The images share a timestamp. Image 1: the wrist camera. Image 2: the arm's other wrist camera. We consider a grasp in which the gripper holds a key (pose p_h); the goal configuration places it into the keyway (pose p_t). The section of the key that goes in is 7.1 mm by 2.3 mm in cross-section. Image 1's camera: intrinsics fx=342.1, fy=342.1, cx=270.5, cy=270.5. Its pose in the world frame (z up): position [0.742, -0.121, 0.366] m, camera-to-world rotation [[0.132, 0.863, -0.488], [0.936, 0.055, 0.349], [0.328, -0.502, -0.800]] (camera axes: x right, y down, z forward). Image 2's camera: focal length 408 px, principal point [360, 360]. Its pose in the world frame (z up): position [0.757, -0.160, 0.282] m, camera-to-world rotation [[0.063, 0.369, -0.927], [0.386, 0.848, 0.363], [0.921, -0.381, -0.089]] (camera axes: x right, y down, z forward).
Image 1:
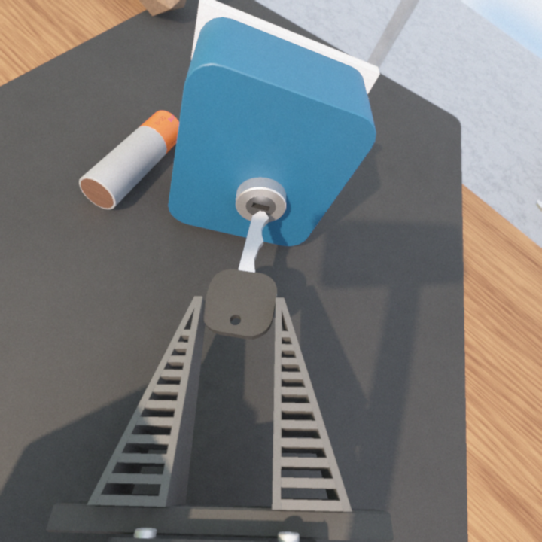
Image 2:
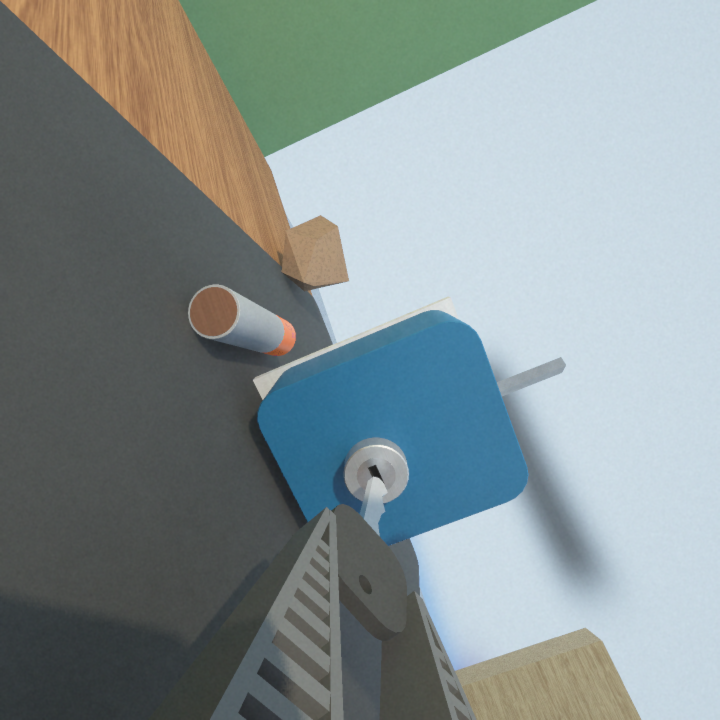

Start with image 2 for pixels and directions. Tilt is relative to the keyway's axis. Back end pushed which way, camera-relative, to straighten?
Away from the camera.
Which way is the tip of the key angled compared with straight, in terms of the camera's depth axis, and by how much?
Away from the camera, 6°
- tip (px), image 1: [262, 213]
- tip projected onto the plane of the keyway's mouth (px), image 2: [378, 476]
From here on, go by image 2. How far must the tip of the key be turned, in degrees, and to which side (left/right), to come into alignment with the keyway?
7 degrees, left
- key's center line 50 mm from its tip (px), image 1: [236, 320]
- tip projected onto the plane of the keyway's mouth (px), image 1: [262, 206]
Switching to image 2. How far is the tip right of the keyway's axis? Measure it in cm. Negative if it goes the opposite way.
0.07
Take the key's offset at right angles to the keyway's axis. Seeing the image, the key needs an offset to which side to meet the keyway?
The left
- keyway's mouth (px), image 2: [376, 475]
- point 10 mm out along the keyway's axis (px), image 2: [377, 491]
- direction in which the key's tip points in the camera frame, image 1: [0.17, -0.85, 0.50]
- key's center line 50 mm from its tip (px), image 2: [359, 586]
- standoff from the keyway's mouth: 0.39 cm
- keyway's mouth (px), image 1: [260, 206]
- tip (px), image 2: [378, 482]
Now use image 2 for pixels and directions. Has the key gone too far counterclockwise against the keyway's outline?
Yes
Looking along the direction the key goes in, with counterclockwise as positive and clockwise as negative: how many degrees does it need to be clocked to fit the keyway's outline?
-19°
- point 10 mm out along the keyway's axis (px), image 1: [259, 224]
